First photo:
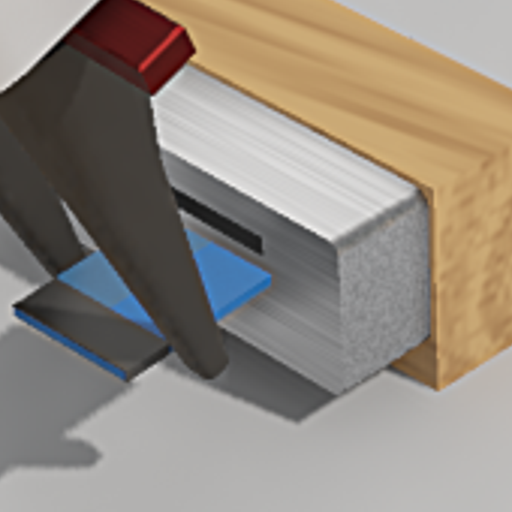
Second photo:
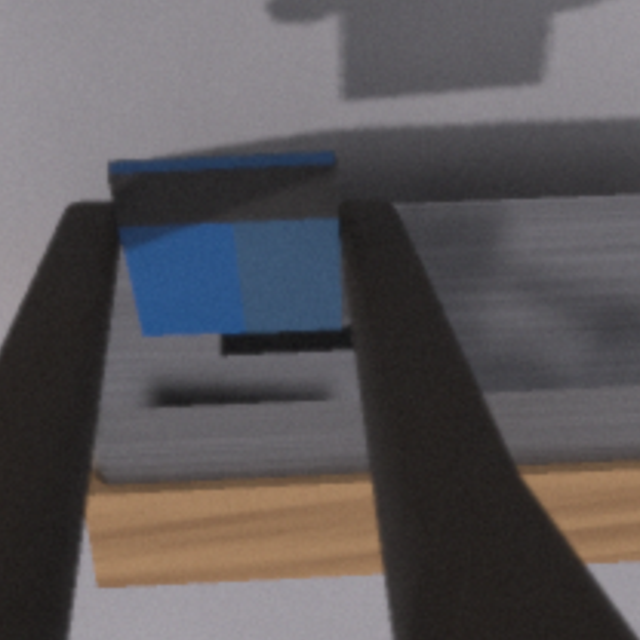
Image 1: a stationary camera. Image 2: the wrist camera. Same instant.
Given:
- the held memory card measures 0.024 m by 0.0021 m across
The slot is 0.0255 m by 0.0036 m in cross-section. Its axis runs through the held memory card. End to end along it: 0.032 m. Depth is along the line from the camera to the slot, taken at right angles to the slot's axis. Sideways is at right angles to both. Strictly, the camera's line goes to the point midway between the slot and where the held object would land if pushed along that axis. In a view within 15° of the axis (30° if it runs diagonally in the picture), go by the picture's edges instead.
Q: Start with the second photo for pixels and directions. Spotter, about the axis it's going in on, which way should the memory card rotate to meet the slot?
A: Counterclockwise

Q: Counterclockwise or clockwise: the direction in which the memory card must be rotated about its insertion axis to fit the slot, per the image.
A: counterclockwise

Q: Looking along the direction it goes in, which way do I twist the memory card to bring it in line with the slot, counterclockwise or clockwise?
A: Twist it 3° counterclockwise.

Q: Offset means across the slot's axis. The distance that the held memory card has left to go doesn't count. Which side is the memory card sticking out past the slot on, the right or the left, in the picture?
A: left

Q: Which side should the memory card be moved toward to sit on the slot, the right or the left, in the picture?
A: right

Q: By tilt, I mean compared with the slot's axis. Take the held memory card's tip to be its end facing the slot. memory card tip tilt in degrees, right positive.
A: 4

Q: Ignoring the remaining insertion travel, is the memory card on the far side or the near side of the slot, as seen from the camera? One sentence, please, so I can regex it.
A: It is on the near side.

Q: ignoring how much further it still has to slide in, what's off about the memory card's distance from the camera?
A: it's too close

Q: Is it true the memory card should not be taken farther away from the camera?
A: No
